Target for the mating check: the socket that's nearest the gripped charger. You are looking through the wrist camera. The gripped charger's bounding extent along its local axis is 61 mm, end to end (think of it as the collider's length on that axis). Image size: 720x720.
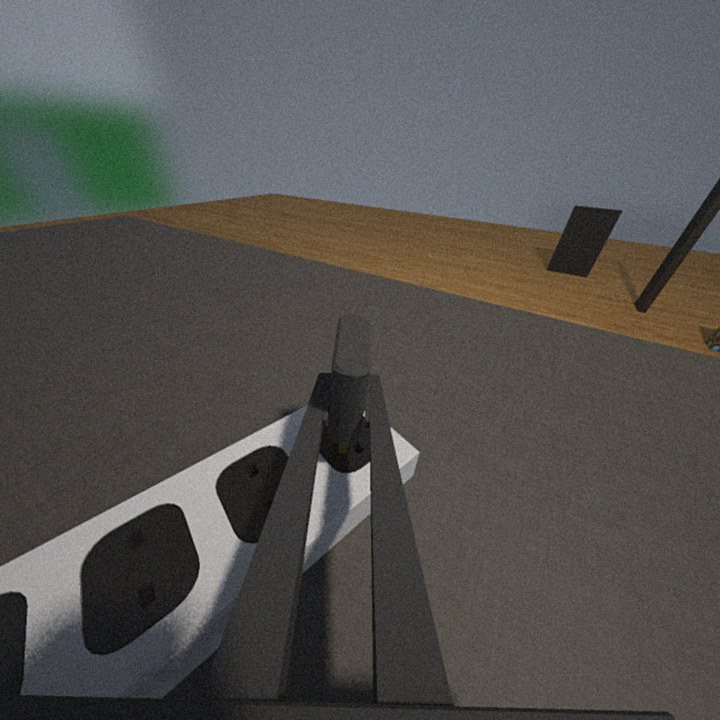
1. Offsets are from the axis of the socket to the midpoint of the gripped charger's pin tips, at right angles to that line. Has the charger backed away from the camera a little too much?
Yes

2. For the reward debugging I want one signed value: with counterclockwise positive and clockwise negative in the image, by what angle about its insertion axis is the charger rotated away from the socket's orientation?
-41°

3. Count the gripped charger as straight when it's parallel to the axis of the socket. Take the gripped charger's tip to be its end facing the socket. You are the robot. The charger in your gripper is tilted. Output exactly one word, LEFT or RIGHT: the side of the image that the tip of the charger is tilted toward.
LEFT
